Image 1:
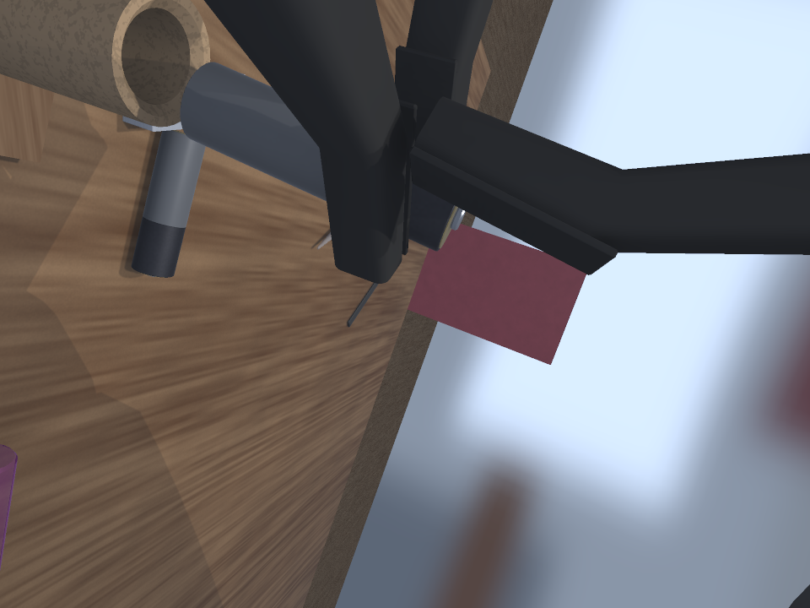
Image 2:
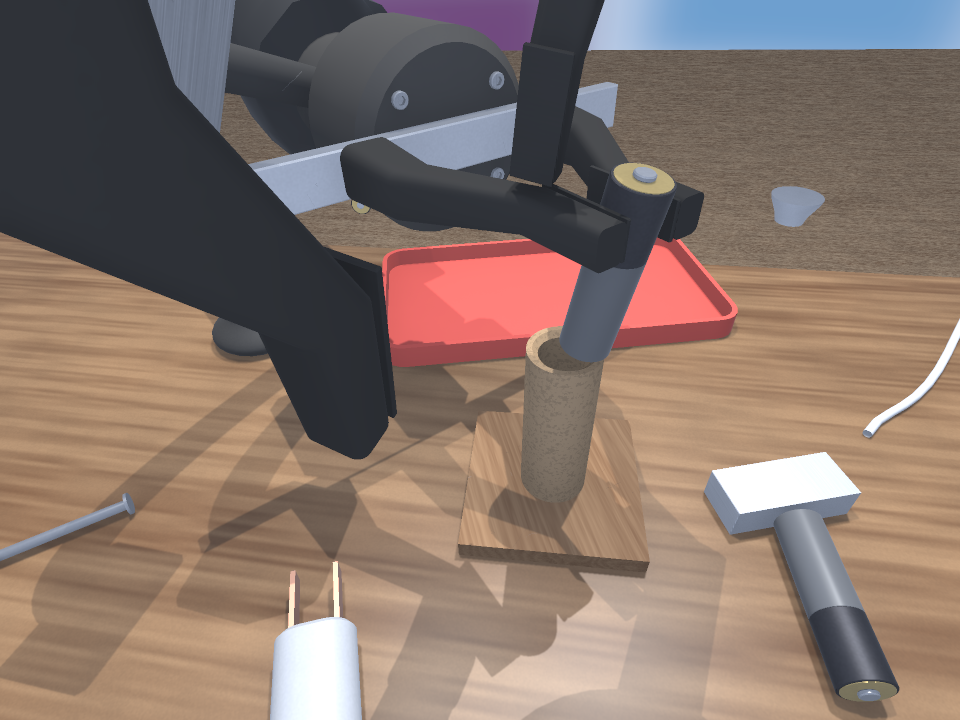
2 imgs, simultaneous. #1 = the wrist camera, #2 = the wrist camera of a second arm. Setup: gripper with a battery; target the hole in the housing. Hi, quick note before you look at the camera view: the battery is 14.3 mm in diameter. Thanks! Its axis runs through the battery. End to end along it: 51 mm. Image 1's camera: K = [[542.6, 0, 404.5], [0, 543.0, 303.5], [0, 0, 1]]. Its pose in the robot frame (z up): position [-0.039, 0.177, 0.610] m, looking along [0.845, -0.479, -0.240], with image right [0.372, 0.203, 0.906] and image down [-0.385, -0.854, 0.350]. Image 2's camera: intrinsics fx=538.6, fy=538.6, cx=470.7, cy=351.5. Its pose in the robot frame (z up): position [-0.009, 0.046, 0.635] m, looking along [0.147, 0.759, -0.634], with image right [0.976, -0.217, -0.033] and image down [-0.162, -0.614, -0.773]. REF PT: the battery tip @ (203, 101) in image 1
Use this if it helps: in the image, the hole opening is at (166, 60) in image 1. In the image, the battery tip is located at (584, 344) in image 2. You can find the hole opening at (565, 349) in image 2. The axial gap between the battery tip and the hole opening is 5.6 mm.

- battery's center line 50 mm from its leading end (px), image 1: (455, 214)
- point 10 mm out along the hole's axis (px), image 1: (213, 74)
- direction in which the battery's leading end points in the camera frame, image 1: [-0.90, -0.42, 0.08]
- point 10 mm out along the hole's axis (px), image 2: (567, 321)
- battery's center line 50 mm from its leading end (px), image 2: (643, 177)
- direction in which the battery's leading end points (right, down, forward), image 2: [-0.10, 0.69, 0.71]
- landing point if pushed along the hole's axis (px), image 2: (582, 359)
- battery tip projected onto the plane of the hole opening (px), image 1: (178, 93)

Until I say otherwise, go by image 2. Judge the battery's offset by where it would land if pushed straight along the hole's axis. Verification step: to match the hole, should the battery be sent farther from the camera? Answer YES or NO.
YES

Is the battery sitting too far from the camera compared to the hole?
No

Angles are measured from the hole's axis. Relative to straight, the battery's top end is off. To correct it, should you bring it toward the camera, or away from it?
away

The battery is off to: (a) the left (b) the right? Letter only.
b

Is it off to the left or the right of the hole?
right

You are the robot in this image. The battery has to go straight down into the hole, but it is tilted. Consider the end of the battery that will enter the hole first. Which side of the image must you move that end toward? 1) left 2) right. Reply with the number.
2

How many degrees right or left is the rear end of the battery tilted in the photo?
9° right.

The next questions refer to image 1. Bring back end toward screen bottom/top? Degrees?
Toward screen top, 6°

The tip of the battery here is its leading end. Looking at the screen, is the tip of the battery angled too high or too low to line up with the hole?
Too high
